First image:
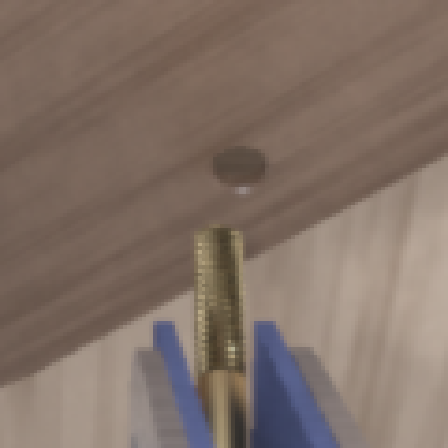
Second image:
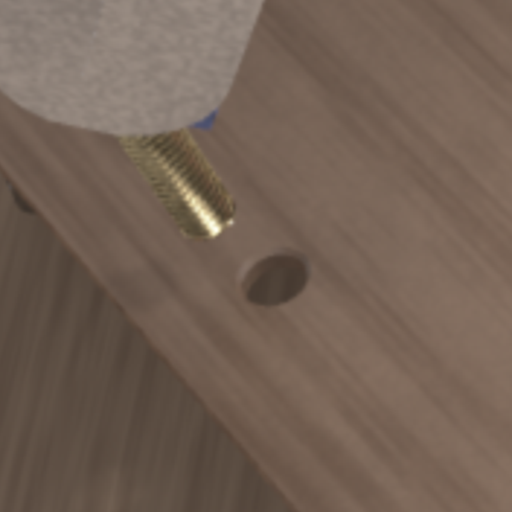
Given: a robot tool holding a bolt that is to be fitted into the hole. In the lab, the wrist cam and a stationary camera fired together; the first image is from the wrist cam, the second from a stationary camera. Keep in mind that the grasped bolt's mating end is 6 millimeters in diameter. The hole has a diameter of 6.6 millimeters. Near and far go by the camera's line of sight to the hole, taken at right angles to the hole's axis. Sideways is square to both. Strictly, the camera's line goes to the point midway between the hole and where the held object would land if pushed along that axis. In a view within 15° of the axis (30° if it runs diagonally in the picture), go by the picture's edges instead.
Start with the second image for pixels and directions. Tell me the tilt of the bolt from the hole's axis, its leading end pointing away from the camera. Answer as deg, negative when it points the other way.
-5
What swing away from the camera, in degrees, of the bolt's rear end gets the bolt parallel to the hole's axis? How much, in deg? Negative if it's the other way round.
-5
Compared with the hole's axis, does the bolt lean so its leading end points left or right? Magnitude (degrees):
right, 9°
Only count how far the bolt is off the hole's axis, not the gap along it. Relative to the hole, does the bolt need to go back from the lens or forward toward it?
Forward toward the lens, 4.4 mm.
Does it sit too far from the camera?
Yes.
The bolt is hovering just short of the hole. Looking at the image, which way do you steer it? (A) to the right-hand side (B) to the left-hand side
A
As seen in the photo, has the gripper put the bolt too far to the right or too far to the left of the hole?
It has put it too far to the left.
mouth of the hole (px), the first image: (239, 170)
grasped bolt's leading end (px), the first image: (218, 237)
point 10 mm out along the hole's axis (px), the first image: (243, 225)
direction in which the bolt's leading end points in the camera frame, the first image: [0.06, -0.74, 0.67]
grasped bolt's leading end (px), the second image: (209, 219)
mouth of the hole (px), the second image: (273, 276)
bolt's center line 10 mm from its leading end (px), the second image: (166, 155)
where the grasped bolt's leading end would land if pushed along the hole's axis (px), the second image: (226, 260)
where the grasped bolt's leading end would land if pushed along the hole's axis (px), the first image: (215, 201)
